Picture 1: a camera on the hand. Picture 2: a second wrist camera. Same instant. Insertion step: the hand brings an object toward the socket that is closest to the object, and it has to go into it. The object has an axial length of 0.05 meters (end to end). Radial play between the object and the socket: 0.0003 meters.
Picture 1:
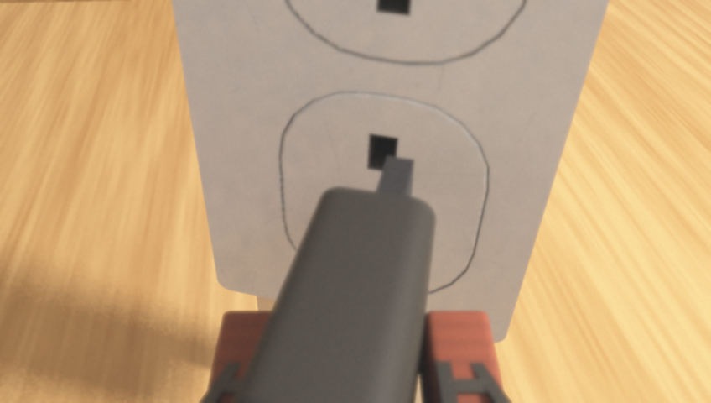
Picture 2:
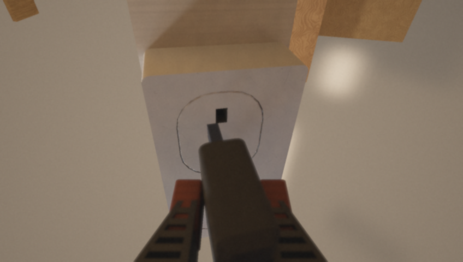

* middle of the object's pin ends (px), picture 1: (397, 227)
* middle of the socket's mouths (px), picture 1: (378, 206)
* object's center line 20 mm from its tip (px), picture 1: (371, 324)
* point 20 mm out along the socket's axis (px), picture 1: (351, 292)
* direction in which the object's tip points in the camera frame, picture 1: [0.22, -0.62, 0.75]
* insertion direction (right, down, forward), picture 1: [0.22, -0.62, 0.75]
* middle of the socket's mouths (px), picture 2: (221, 137)
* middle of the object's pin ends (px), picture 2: (213, 151)
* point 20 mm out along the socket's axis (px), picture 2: (232, 173)
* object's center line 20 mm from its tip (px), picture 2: (224, 191)
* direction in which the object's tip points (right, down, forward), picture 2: [-0.22, -0.63, 0.74]
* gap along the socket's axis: 6.0 mm
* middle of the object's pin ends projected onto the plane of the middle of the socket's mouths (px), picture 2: (211, 141)
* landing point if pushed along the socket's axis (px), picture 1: (403, 204)

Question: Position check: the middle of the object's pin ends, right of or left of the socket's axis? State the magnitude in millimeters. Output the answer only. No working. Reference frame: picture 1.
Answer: 3.9 mm right

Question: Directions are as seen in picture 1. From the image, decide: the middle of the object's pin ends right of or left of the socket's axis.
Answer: right

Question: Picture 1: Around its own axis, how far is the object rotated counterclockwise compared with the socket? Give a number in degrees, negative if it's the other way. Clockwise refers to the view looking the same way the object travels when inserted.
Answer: 1.9

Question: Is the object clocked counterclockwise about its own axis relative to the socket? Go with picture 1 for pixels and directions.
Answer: yes

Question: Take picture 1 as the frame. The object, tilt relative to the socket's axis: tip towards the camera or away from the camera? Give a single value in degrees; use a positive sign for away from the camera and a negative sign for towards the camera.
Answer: 0.0

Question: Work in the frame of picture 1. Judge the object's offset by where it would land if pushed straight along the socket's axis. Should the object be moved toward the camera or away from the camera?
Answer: away from the camera

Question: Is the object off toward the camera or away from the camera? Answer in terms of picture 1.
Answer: toward the camera
